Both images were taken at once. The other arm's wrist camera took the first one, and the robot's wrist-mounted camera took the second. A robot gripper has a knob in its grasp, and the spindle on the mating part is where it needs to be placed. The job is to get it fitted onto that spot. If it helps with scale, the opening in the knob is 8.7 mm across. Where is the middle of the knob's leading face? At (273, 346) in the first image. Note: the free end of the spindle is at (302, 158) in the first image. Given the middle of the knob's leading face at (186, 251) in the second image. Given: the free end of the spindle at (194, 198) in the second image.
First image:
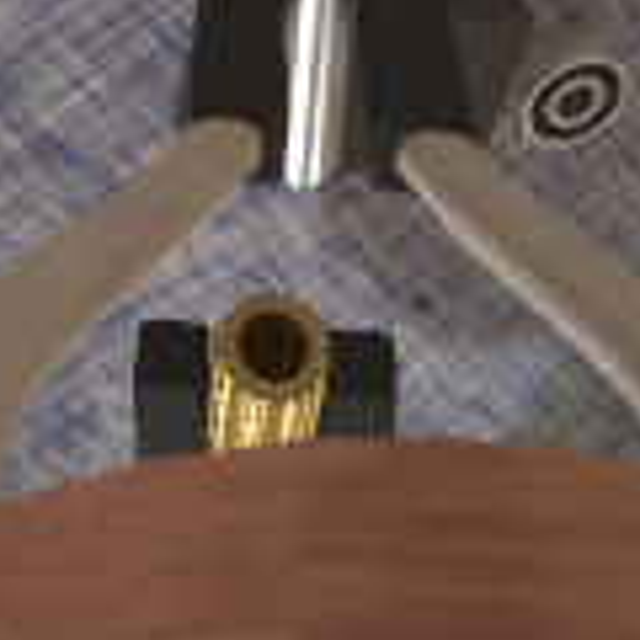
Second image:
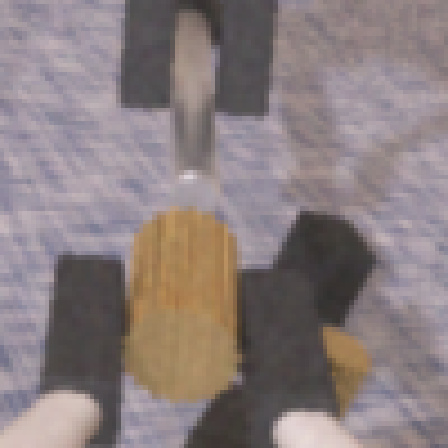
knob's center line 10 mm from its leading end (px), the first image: (265, 392)
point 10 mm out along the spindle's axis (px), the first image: (297, 217)
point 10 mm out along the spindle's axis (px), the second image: (195, 235)
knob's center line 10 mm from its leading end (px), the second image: (183, 302)
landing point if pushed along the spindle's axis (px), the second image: (183, 158)
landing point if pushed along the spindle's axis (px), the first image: (284, 207)
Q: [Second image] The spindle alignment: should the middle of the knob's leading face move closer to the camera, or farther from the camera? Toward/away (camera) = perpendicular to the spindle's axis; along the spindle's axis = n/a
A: farther
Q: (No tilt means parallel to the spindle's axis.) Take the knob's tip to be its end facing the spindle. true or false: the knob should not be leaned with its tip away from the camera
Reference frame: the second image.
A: false
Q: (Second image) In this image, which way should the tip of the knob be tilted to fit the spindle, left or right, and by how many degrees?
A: Left, 3 degrees
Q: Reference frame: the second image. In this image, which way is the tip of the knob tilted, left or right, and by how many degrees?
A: Right, 3 degrees
